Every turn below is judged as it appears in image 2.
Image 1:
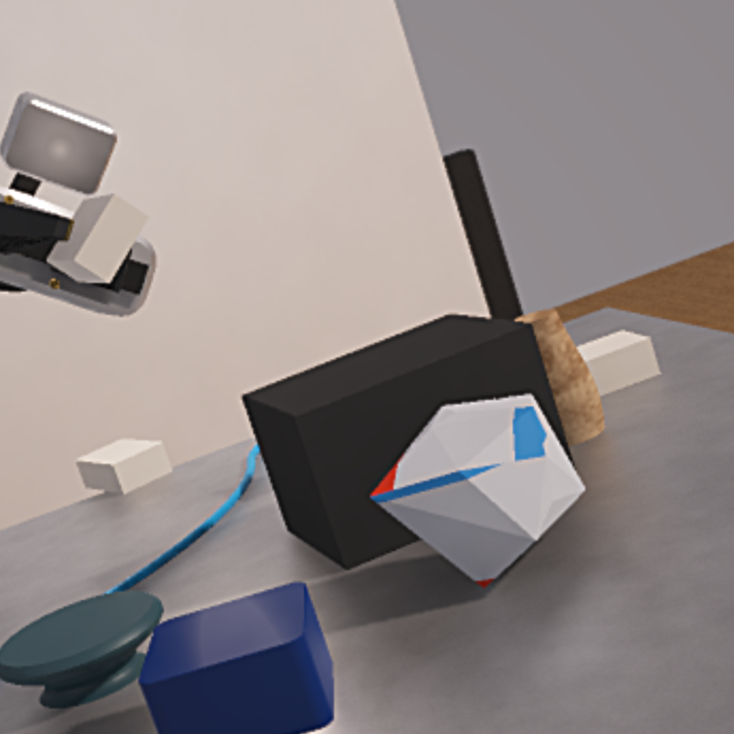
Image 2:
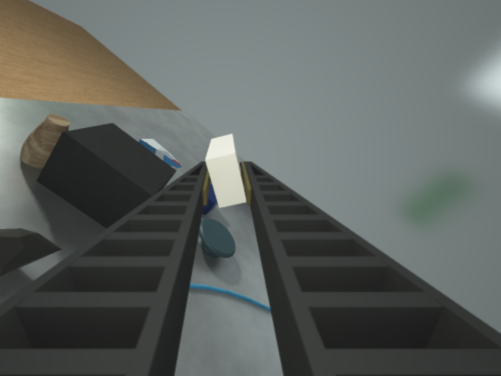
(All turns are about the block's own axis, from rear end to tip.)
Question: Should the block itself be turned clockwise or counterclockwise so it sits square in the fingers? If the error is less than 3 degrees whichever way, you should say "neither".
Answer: clockwise

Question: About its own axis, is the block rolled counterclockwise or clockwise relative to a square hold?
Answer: counterclockwise
